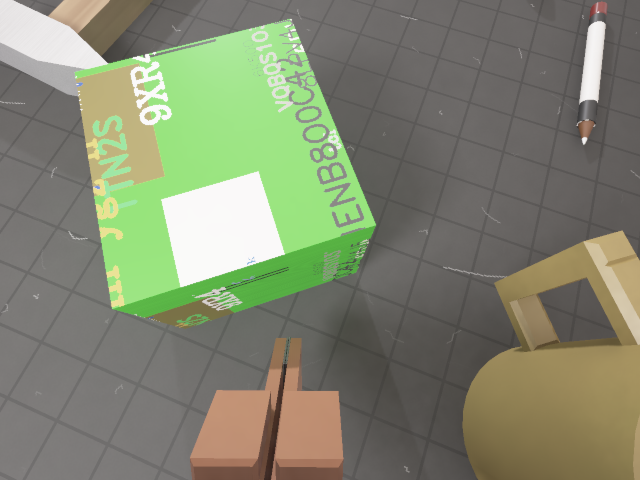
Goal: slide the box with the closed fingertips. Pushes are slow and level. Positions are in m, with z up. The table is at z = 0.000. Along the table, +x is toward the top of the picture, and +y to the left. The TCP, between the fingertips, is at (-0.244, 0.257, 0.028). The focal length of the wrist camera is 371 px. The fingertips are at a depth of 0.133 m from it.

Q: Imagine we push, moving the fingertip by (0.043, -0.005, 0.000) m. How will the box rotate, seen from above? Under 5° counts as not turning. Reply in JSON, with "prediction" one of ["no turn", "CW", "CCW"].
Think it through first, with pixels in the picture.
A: The push goes from (289, 362) to (303, 248).
In the picture, it goes mostly up.
The center of mass is at (234, 185).
The push's line passes right of the center of mass.
Pushing up, right of the center of mass, turns it counterclockwise.
Answer: {"prediction": "CCW"}
